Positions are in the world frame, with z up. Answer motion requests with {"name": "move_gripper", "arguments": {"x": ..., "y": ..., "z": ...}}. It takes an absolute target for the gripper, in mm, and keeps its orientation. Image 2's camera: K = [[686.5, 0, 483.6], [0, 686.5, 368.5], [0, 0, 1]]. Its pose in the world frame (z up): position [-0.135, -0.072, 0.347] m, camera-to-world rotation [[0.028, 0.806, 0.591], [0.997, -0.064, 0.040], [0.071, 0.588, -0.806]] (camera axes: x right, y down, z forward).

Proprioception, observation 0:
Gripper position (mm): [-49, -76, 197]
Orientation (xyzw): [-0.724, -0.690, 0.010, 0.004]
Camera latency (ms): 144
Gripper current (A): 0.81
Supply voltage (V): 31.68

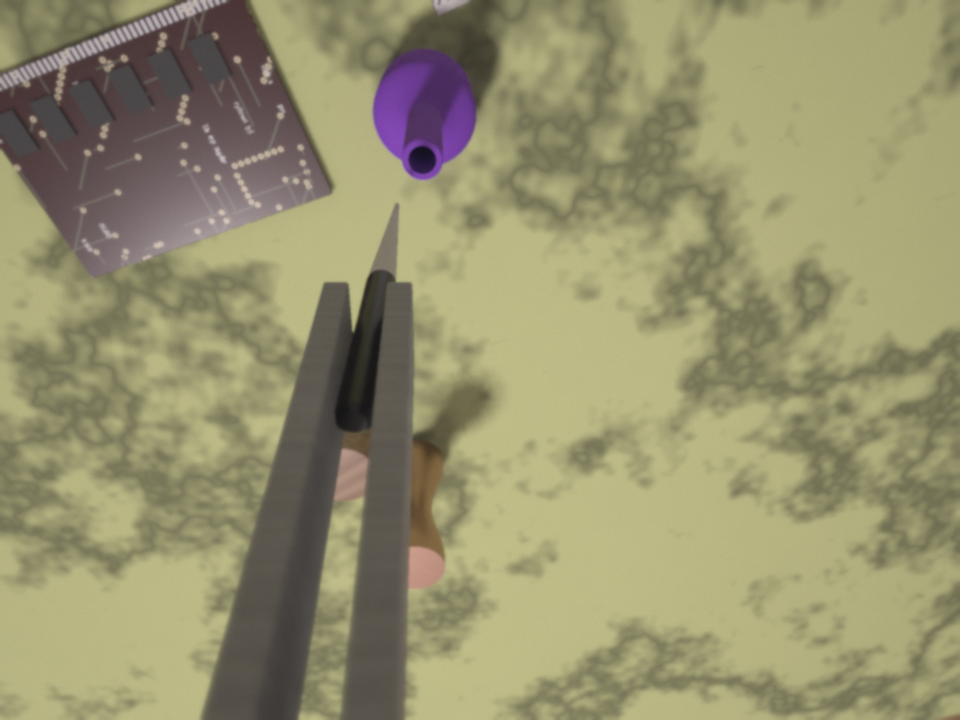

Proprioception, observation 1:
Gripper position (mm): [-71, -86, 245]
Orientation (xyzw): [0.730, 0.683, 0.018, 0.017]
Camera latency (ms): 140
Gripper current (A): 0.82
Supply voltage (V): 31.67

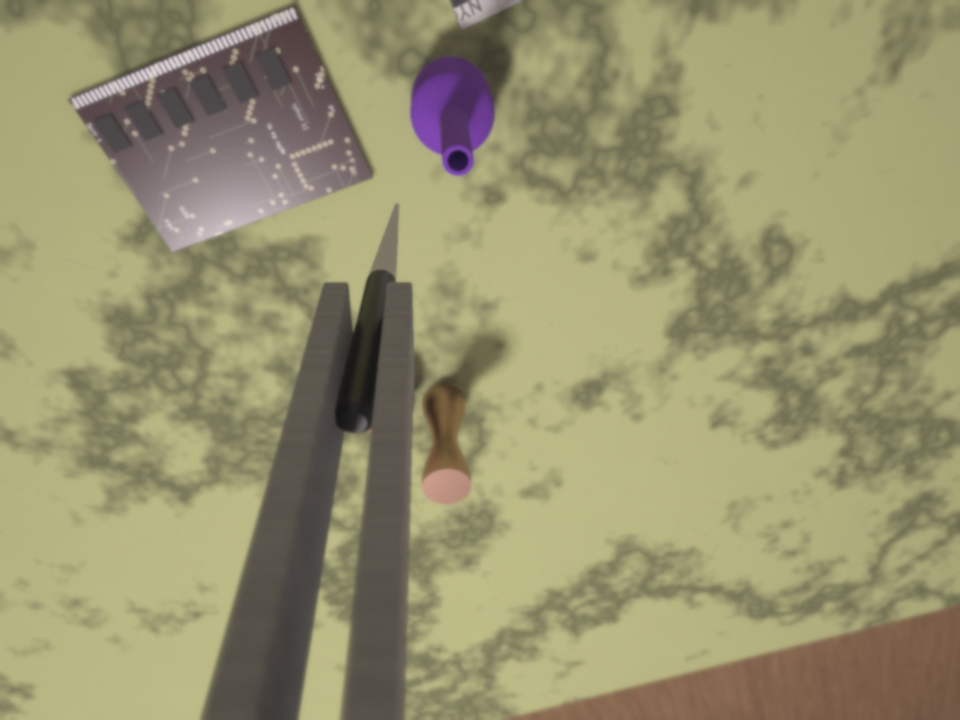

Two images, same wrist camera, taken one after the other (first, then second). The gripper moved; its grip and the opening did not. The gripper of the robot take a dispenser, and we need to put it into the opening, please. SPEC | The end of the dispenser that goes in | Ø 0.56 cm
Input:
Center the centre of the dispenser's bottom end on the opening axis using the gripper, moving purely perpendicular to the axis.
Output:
{"name": "move_gripper", "arguments": {"x": -61, "y": -70, "z": 245}}
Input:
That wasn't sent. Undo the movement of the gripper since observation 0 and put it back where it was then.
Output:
{"name": "move_gripper", "arguments": {"x": -49, "y": -76, "z": 197}}
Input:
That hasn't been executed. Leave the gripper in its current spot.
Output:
{"name": "move_gripper", "arguments": {"x": -71, "y": -86, "z": 245}}
